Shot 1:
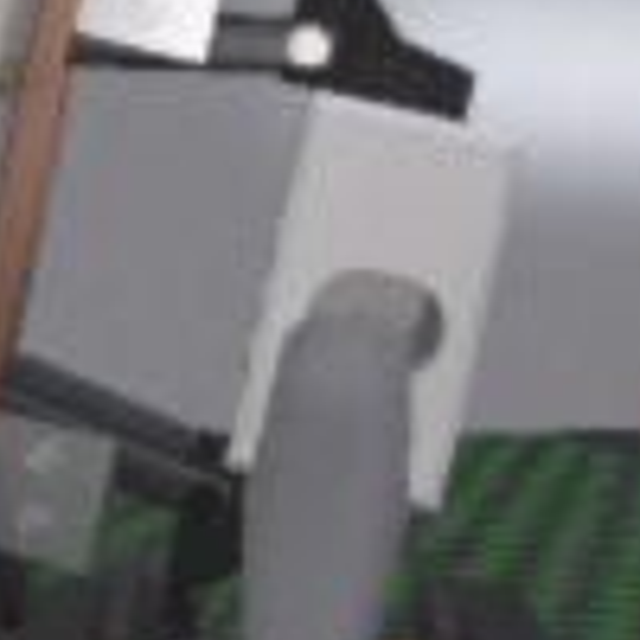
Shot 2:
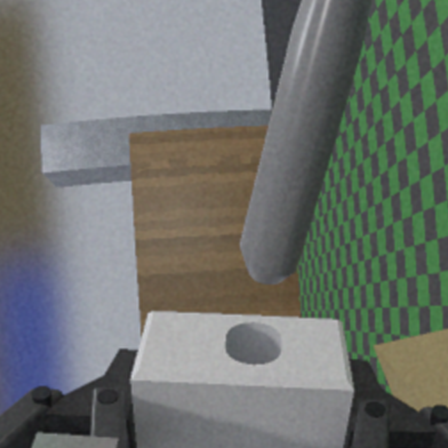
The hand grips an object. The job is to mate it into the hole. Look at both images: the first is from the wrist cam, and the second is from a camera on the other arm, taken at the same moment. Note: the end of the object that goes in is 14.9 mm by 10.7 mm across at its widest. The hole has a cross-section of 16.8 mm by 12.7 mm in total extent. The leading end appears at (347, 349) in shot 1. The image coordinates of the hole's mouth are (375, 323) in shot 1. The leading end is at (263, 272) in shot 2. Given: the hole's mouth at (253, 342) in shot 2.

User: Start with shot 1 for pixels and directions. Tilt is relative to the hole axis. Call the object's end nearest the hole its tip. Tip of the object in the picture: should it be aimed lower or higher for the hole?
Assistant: lower

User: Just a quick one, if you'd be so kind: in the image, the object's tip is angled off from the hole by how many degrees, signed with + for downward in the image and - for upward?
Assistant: -10°

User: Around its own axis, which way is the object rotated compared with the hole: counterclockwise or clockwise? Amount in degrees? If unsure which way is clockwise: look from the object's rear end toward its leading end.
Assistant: 14 degrees counterclockwise

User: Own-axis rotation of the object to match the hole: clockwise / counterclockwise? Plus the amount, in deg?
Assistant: 14 degrees clockwise

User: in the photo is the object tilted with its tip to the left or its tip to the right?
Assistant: right

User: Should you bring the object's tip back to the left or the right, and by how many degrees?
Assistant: The left, 4°
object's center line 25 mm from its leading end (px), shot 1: (337, 424)
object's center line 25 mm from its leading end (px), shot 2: (294, 159)
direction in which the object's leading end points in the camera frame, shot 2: [-0.18, 0.75, 0.64]
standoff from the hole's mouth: 20.0 mm
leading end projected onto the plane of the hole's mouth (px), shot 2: (259, 352)
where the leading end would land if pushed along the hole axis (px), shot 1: (342, 327)

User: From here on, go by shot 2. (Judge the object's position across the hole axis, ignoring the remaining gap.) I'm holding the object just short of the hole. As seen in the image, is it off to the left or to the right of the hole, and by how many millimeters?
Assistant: To the right, 1.4 mm

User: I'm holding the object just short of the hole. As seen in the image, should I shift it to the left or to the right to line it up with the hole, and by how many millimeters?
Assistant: To the left, 1.4 mm
